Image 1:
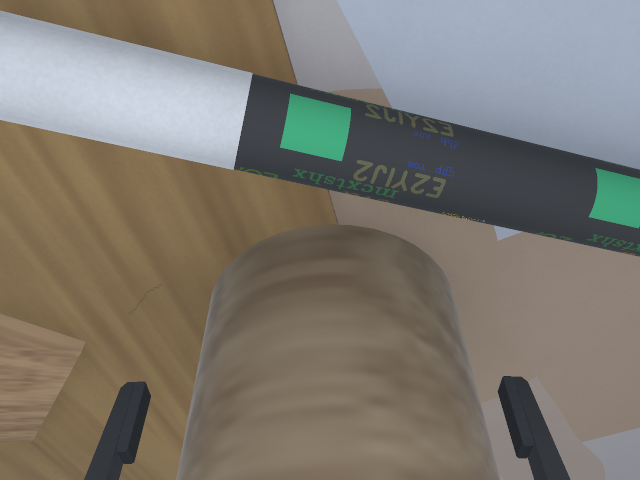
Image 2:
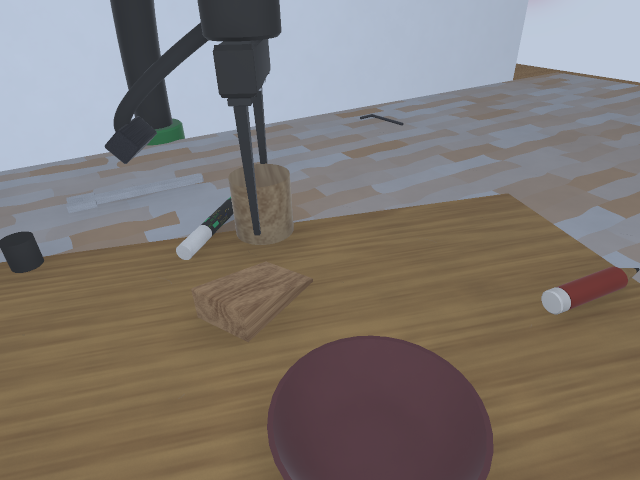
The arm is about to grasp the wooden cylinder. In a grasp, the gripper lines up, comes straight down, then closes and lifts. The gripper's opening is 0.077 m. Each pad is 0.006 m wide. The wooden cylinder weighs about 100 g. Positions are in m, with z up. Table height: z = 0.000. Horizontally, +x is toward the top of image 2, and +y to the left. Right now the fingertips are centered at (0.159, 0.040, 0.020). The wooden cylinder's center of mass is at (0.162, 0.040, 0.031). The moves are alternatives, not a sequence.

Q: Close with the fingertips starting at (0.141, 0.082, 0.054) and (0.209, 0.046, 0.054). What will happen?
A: It slips out as the fingers close.

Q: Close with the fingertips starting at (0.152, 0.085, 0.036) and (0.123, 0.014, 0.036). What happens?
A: It slips out as the fingers close.

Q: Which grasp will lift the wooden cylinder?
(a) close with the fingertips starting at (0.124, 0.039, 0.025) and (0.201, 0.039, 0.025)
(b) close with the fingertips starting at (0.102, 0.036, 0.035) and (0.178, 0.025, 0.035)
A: (a)

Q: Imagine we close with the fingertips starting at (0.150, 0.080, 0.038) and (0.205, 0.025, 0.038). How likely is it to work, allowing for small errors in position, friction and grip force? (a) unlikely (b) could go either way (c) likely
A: b

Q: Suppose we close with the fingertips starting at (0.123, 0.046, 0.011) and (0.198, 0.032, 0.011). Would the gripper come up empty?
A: No

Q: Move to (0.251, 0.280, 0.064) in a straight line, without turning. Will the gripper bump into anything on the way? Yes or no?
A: No

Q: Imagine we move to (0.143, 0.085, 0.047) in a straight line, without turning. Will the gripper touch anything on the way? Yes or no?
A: No

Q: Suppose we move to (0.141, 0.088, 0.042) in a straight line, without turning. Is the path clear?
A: Yes.

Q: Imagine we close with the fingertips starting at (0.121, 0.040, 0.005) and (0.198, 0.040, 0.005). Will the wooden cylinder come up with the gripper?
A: Yes

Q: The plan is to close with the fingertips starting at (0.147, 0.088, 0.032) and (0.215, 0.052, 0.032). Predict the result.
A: The fingers miss it, and close on air.

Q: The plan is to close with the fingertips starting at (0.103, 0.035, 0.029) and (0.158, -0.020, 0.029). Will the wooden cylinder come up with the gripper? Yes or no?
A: No

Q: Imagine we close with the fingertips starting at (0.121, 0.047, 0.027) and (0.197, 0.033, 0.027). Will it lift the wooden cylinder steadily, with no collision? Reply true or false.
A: true

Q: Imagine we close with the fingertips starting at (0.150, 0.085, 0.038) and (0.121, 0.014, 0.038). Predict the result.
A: It slips out as the fingers close.

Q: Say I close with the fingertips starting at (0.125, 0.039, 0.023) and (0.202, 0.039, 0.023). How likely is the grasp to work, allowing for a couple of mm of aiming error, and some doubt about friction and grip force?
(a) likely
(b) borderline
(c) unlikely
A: a

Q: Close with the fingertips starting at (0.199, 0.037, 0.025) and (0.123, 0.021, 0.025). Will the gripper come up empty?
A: No.
